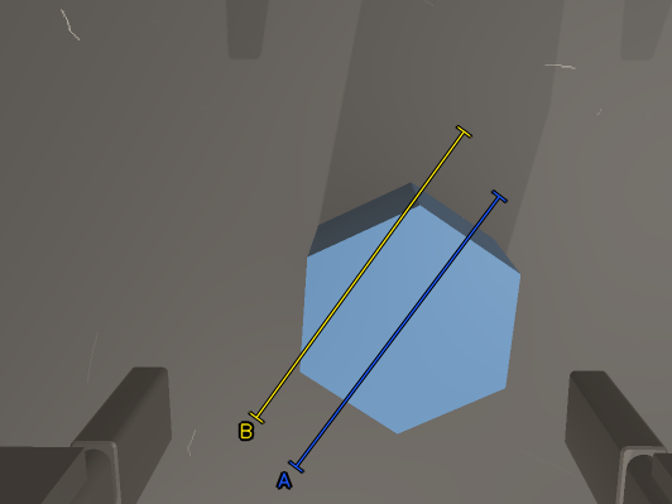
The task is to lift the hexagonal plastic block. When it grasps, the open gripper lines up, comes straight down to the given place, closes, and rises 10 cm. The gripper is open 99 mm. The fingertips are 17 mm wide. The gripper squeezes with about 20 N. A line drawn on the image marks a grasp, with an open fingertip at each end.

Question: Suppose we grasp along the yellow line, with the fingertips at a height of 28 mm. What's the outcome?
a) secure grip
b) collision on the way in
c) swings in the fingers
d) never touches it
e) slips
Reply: a
